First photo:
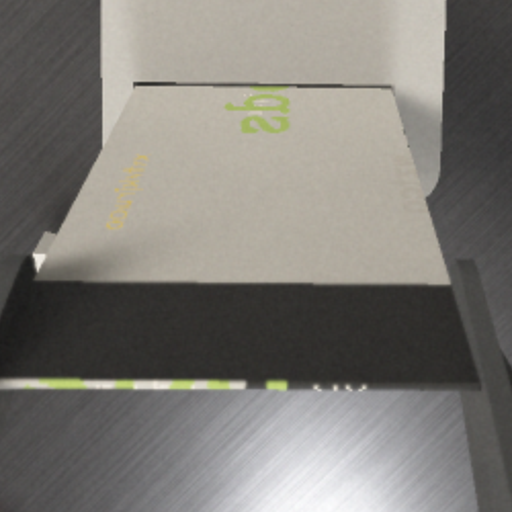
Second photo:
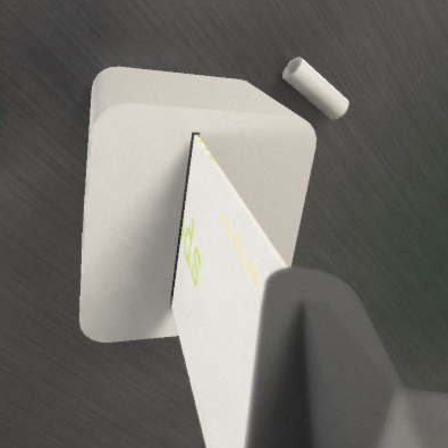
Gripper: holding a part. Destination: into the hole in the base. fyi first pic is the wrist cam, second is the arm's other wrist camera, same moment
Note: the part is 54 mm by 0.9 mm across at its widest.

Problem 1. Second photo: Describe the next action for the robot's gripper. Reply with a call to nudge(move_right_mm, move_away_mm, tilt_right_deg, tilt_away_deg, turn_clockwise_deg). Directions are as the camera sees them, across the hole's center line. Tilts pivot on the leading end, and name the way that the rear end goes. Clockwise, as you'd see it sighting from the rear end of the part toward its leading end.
nudge(0.0, 0.0, 0, 0, 0)
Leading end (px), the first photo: (263, 88)
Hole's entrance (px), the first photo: (263, 88)
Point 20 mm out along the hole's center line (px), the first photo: (259, 128)
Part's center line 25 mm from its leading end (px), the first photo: (258, 140)
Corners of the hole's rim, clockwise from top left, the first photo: (133, 81), (393, 85), (393, 95), (133, 92)
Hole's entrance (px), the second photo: (183, 225)
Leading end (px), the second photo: (183, 225)
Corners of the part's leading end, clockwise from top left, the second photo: (193, 139), (196, 139), (175, 302), (172, 302)
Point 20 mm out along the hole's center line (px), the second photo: (198, 264)
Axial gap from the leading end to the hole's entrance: 0.2 mm
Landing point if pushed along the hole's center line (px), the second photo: (183, 225)
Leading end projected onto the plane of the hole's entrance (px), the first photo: (263, 88)
